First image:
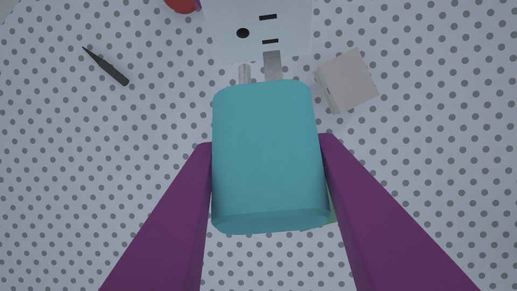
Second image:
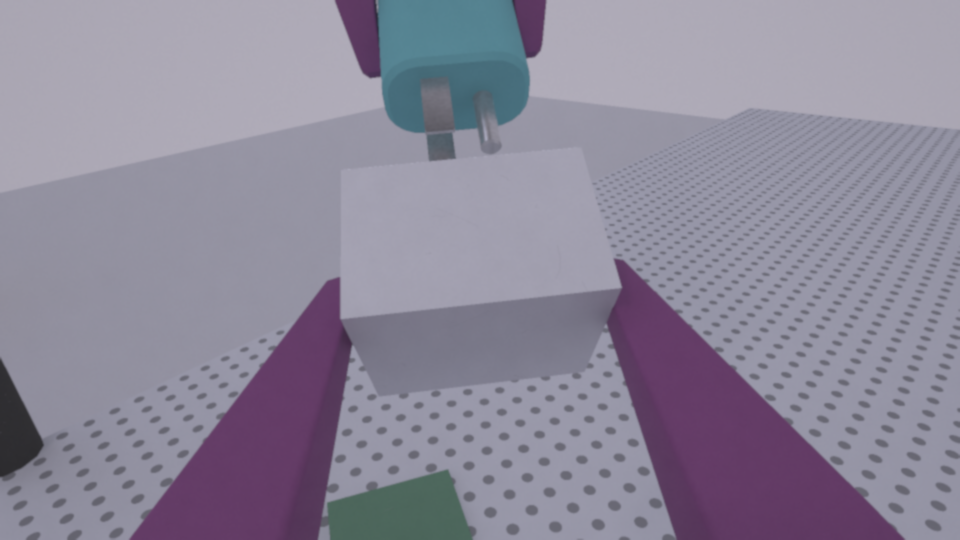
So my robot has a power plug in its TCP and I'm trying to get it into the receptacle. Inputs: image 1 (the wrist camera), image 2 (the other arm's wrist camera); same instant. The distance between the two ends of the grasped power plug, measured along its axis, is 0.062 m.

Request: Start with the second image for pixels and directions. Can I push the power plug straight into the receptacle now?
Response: Yes. It's lined up and straight, so push it straight in.
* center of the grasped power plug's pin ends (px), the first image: (259, 65)
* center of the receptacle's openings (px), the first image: (256, 31)
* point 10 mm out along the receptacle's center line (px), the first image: (258, 49)
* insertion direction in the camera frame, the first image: [-0.06, -0.89, 0.46]
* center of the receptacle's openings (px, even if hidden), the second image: (474, 215)
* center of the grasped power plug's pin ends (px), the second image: (465, 150)
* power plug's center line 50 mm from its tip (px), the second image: (444, 11)
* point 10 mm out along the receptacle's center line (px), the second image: (468, 178)
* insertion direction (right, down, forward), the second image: [0.12, 0.85, -0.51]
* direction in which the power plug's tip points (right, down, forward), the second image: [0.12, 0.85, -0.51]
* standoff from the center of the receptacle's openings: 18.0 mm
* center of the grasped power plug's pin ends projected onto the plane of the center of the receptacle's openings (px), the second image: (474, 216)
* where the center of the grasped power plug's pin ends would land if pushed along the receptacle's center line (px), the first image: (256, 31)
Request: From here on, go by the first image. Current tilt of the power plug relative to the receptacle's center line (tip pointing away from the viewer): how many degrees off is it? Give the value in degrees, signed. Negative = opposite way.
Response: 0
